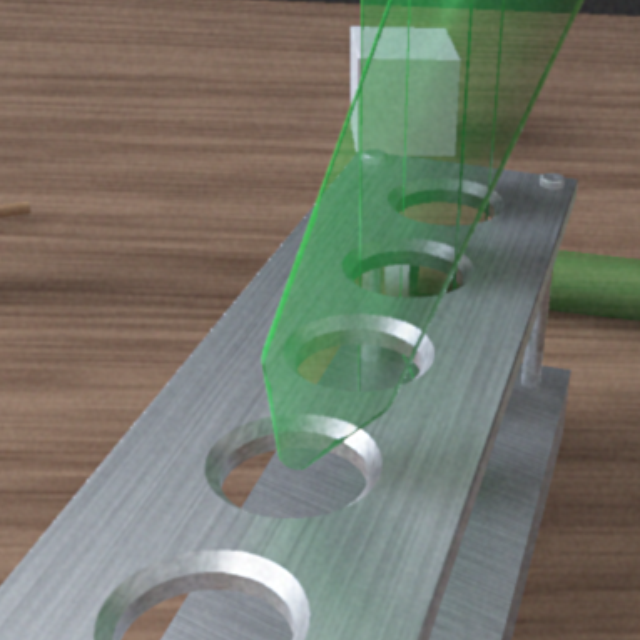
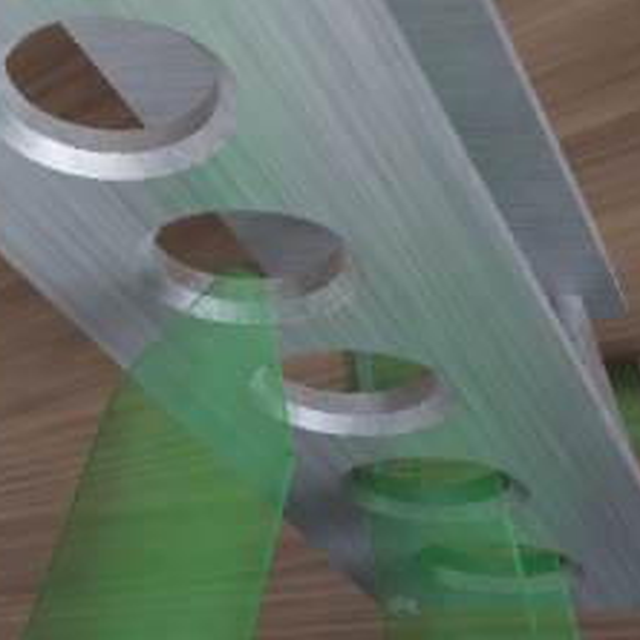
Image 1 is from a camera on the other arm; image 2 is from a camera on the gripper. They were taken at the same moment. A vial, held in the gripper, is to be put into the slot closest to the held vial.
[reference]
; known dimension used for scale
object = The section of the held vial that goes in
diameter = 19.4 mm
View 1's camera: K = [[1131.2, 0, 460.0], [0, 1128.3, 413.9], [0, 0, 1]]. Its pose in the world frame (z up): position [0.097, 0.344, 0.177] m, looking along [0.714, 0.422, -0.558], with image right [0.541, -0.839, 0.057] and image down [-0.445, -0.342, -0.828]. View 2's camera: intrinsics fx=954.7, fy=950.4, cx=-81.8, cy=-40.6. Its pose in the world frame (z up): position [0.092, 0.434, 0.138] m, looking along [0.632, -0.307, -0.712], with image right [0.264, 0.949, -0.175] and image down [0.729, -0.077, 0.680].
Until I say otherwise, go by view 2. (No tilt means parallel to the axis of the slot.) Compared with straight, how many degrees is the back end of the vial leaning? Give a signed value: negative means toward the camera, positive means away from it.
+5°

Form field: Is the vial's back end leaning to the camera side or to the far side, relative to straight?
The back end leans 5° to the far side.
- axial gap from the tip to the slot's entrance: 0.0010 m
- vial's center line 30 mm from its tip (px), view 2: [164, 541]
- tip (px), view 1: [294, 458]
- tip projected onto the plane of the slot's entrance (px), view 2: [245, 271]
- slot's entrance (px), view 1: [294, 462]
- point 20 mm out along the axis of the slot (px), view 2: [259, 446]
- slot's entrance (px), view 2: [246, 271]
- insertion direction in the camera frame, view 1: [-0.06, 0.83, 0.56]
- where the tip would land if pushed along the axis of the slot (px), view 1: [294, 463]
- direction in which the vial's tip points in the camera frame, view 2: [0.46, -0.72, 0.52]

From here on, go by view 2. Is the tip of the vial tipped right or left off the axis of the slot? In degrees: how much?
right, 19 degrees

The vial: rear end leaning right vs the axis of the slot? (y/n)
no
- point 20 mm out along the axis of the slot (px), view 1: [290, 348]
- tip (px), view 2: [246, 278]

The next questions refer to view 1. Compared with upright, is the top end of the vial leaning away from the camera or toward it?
toward

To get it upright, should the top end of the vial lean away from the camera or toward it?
away
